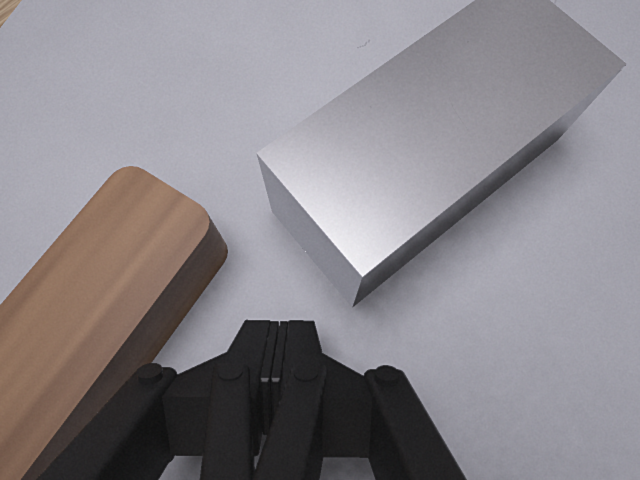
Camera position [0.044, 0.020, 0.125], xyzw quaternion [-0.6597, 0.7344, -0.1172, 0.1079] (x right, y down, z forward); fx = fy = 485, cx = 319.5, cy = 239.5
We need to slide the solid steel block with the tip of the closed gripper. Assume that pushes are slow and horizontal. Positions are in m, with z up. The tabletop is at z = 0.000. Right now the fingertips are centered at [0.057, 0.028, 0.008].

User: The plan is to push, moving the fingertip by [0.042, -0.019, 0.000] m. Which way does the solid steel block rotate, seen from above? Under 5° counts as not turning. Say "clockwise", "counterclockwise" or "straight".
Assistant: clockwise

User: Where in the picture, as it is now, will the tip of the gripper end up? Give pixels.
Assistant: [339, 177]

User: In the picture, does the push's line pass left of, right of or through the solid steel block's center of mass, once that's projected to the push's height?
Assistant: Left of it

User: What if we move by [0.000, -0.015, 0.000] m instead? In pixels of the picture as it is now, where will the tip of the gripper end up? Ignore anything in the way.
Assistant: [343, 339]
